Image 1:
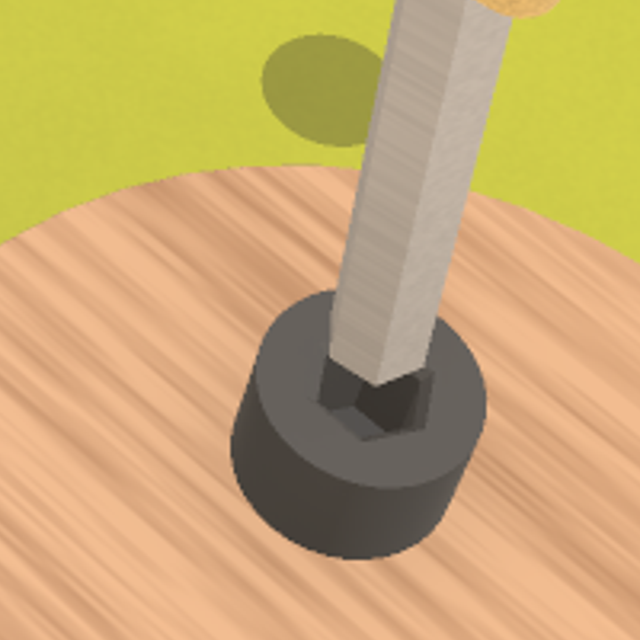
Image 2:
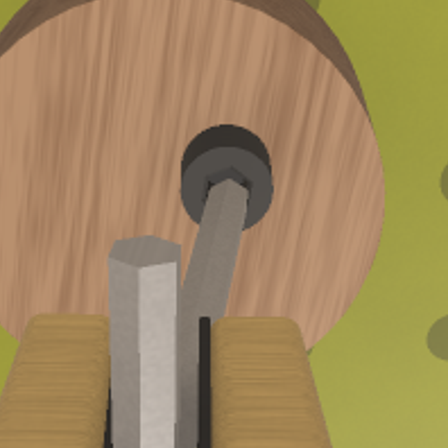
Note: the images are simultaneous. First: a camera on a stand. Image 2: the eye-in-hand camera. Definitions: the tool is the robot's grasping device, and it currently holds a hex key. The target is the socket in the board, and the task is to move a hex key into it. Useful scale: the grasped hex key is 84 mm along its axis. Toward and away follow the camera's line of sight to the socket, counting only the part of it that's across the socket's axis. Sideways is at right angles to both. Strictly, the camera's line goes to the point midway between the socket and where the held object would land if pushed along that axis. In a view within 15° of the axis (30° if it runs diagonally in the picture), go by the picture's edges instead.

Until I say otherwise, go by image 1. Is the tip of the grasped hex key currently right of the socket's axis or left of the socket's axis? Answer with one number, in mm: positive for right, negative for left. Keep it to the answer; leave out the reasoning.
-0.7

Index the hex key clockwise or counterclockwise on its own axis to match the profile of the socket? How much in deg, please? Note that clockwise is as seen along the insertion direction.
Clockwise, 7.5°

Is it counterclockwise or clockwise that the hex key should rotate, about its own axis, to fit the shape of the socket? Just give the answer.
Clockwise

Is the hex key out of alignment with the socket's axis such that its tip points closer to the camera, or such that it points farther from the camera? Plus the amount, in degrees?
Farther, 5.9°

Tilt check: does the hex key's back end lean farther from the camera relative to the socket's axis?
No

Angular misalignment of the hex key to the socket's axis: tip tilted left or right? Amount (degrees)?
Right, 4.1°

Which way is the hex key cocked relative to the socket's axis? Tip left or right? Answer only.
Right
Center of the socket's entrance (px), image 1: (371, 385)
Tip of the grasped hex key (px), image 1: (376, 342)
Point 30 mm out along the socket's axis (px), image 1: (490, 84)
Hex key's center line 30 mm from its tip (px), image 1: (441, 60)
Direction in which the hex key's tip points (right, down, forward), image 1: [0.02, 0.60, 0.80]
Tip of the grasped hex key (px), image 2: (228, 197)
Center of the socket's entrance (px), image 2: (226, 191)
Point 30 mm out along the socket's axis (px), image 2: (231, 288)
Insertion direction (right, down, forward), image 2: [0.00, -0.62, 0.79]
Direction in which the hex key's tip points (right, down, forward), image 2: [0.12, -0.57, 0.81]
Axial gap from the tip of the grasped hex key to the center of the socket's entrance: 3.8 mm
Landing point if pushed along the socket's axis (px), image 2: (228, 186)
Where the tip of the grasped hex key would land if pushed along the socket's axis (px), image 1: (363, 376)

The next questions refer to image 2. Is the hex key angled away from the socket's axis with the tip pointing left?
No

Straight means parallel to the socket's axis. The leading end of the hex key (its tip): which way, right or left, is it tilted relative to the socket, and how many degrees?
Right, 6.5°
